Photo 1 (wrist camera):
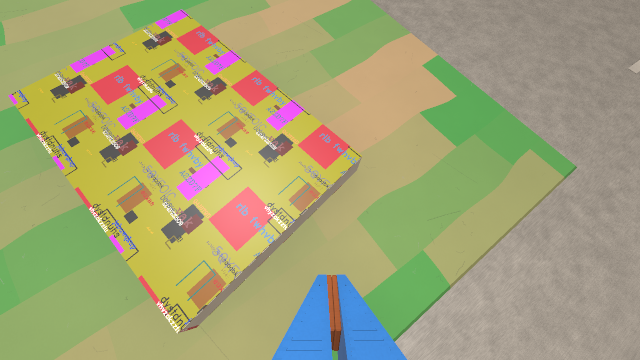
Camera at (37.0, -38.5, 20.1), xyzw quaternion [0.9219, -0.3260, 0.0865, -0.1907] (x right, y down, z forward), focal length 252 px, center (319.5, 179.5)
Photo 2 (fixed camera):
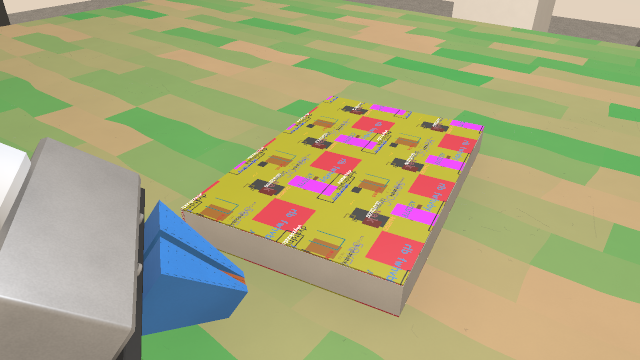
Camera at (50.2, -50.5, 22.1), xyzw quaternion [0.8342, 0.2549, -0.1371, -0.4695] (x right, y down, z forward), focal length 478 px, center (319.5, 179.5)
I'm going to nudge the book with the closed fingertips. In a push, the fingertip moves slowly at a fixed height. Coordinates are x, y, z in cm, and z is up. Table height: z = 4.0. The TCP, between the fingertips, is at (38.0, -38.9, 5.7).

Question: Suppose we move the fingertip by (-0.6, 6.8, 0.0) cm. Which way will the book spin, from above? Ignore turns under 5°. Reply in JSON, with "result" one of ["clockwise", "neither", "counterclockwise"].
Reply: {"result": "neither"}

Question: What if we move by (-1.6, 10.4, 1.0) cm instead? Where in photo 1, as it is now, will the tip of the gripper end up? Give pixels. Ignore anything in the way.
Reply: (198, 156)
